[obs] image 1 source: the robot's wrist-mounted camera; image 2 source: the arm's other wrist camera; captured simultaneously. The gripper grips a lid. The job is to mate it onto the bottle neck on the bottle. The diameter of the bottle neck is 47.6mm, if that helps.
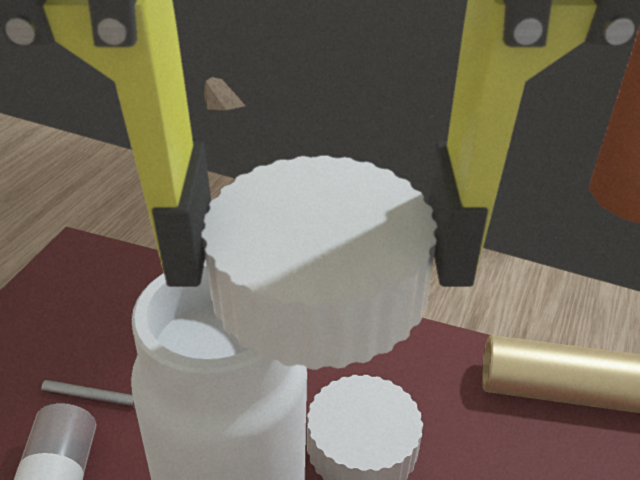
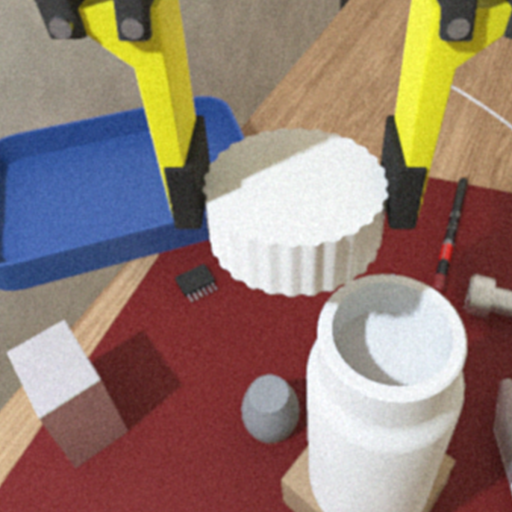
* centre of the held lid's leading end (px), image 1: [319, 283]
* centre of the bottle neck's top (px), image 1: [214, 308]
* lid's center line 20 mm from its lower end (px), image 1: [319, 221]
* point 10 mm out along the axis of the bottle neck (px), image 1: [211, 283]
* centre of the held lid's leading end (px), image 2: [295, 228]
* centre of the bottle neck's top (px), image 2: [391, 330]
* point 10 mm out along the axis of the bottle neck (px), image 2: [394, 312]
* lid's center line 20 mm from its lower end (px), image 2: [295, 179]
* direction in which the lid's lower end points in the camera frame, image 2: [0.00, 0.76, 0.65]
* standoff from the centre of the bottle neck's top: 28.3 mm
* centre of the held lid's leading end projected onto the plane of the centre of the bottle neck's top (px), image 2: [297, 284]
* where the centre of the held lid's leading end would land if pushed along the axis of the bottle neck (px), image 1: [316, 359]
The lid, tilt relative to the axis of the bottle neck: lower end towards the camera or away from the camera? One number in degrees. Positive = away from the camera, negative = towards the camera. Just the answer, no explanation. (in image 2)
-2
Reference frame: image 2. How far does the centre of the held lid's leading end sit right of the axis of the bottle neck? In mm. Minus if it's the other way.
-32.2
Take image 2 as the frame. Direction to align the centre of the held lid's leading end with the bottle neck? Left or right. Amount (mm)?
right, 32.2 mm
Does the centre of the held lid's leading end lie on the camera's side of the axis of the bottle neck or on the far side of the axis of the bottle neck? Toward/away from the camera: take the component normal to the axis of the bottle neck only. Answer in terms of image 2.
far side
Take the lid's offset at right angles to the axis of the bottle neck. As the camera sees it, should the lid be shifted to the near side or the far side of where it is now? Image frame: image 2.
the near side
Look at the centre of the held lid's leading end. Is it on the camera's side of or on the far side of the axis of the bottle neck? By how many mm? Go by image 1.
camera's side, 21.7 mm
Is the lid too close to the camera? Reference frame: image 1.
Yes.
